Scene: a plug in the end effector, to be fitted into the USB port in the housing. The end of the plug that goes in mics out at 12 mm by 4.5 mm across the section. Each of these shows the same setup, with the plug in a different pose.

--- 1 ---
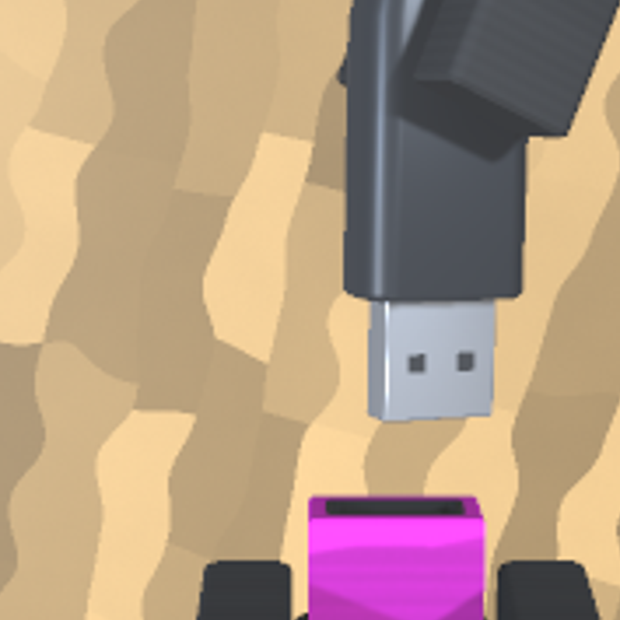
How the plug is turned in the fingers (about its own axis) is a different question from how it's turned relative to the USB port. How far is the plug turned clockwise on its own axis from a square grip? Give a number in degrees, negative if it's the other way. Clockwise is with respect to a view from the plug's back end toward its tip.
0
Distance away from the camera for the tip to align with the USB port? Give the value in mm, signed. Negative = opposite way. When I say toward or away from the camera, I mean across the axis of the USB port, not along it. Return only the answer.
-0.4
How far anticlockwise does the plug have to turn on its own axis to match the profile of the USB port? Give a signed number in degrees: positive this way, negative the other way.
-23
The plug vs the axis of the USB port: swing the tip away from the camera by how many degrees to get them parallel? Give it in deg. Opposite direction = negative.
1
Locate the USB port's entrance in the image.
(394, 507)
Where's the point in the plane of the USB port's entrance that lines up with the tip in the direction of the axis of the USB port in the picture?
(428, 506)

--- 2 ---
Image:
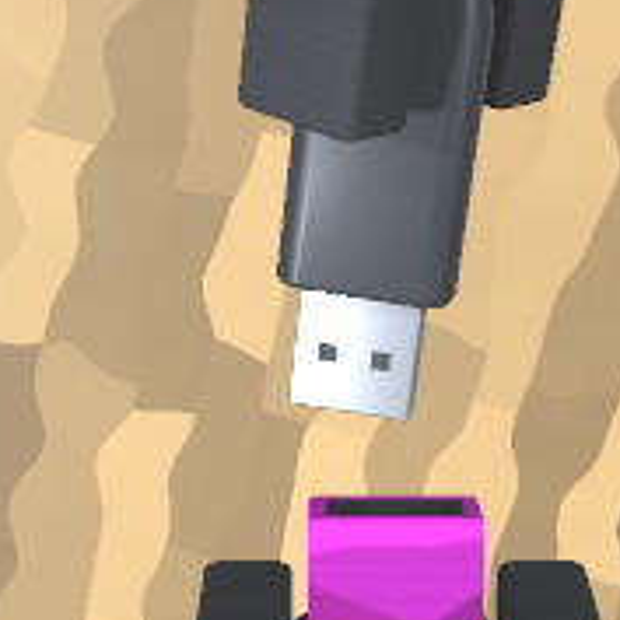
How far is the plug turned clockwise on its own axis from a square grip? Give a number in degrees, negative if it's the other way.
-28
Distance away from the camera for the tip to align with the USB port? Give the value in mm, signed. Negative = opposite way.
0.0
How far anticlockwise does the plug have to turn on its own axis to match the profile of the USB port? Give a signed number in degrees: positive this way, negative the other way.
11
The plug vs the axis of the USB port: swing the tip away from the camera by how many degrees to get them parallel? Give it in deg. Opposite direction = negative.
-5
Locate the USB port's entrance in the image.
(394, 507)
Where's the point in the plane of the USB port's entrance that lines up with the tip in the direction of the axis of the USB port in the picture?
(350, 506)
